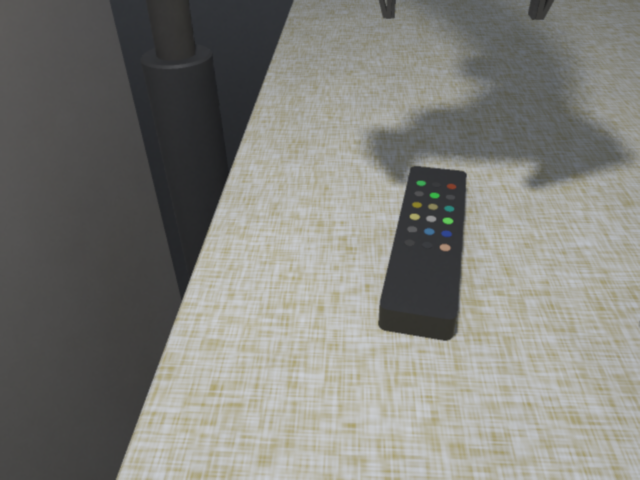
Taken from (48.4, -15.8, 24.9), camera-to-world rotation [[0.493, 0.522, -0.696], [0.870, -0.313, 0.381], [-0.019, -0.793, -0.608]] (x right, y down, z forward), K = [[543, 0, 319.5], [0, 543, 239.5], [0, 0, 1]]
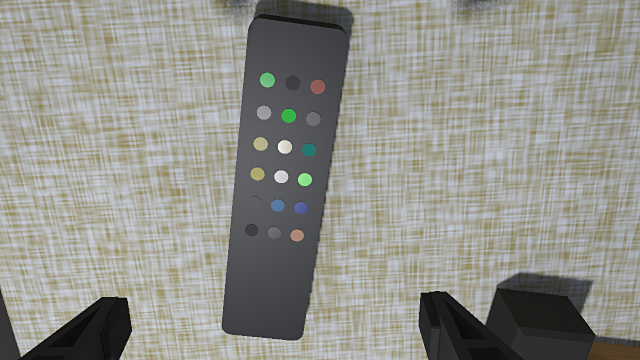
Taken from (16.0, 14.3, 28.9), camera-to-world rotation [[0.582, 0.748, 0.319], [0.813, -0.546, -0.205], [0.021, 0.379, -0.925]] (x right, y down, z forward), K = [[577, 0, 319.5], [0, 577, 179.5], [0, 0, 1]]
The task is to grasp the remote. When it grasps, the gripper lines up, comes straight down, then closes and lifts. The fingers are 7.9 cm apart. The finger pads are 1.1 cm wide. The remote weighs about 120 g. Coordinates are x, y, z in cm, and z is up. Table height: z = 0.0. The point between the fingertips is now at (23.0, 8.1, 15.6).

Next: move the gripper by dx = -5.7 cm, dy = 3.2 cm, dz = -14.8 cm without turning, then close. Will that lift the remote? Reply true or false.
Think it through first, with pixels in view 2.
Open fingertips: (187, 10) and (356, 8)
Their height above the table: 0.8 cm
Way in: clear.
The fingers overlap it by 1.1 cm from their tips.
They only catch its edge, so the first finger pushes it aside.
Answer: false
